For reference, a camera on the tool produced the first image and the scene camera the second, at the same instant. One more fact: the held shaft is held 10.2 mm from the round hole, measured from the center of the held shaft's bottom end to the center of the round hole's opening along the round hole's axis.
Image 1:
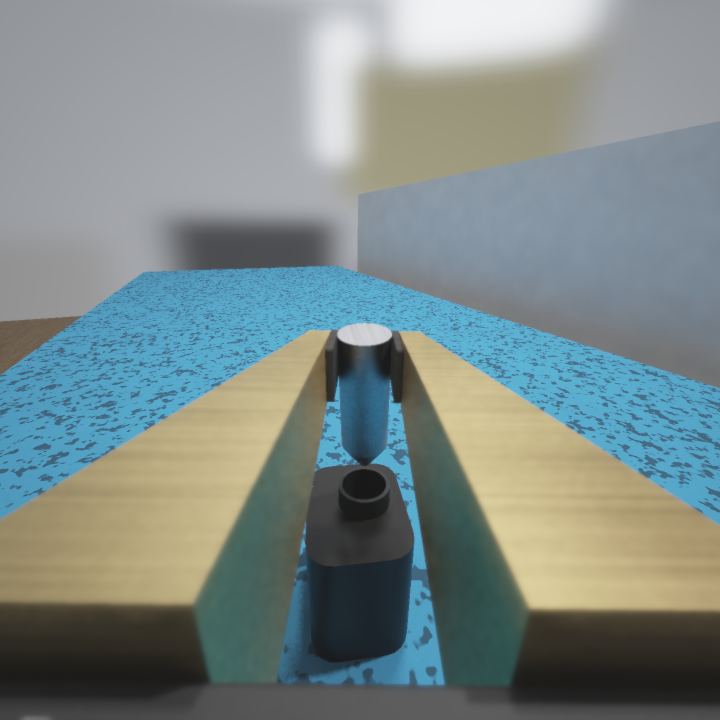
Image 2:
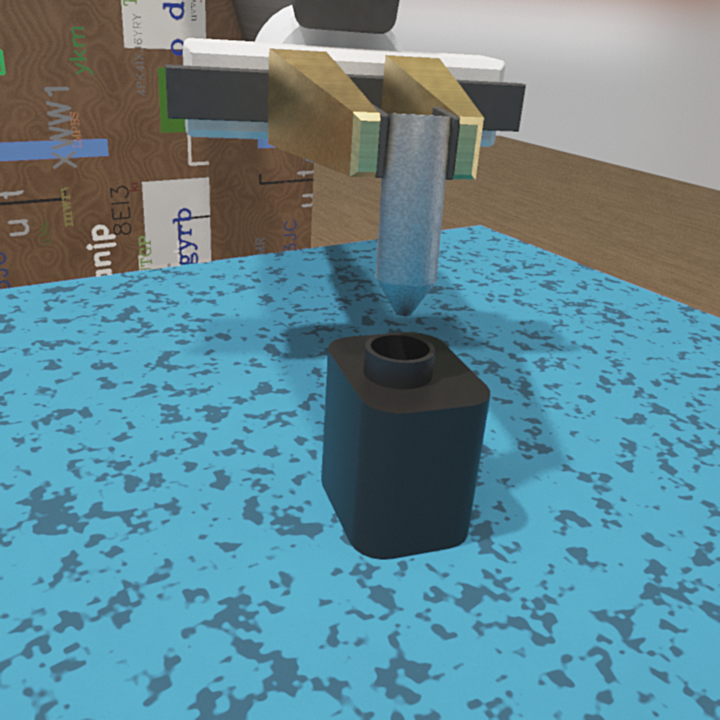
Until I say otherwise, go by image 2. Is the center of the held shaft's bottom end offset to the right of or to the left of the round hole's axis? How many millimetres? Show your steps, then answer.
Tip at [403, 314], round hole at [400, 347]
Gap along the axis ≈ 10.2 mm
Pushed straight in, it lands at [400, 347]
Its miss has a component of 0.0 px to the left
Scale that way ≈ 3.51 px/mm
Offset = 0.0 / 3.51 = 0.0 mm
=> 0.0 mm
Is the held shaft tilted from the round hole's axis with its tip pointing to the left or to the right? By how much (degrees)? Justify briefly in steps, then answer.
Tip at [403, 314]
50 mm back along its center line: [417, 127]
If it were straight, that would be at [421, 129]
The difference has a component of 4.8 px to the left
At about 3.94 px/mm, that's 4.8 / 3.94 = 1.2 mm
Its back end leans asin(1.2 / 50) = 1° that way, so its tip points to the right
=> Right, 1°
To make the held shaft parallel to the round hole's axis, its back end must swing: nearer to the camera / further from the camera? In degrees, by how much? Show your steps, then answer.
Tip at [403, 314]
50 mm back along its center line: [417, 127]
If it were straight, that would be at [421, 129]
The difference has a component of 3.6 px further from the camera
At about 0.59 px/mm, that's 3.6 / 0.59 = 6.1 mm
Its back end leans asin(6.1 / 50) = 7° that way, so its tip points nearer to the camera
=> Nearer, 7°
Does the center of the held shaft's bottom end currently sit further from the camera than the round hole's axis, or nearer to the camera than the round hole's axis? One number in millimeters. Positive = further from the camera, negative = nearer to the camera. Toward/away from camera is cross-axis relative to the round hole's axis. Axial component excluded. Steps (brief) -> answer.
Image 2: tip at [403, 314], round hole at [400, 347]
Image 1: tip at [364, 461], round hole at [364, 483]
Let g be the gap along the axis, d the offset away from image 2's camera, and s the offset to the right in image 2
s ≈ 0.0 mm
In image 2 it looks 9.3 mm out along the axis: 0.91 g + 0.42 d = 9.3
In image 1 it looks 7.7 mm out along the axis: 0.76 g - 0.63 d + 0.18 s = 7.7
Solving: g = 10.2 mm, d = 0.1 mm
=> 0.1
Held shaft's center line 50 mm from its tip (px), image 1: [364, 342]
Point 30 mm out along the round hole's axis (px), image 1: [365, 415]
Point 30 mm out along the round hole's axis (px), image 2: [410, 245]
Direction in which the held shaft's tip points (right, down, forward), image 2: [-0.05, 0.95, 0.32]
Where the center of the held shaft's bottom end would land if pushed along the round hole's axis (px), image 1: [364, 483]
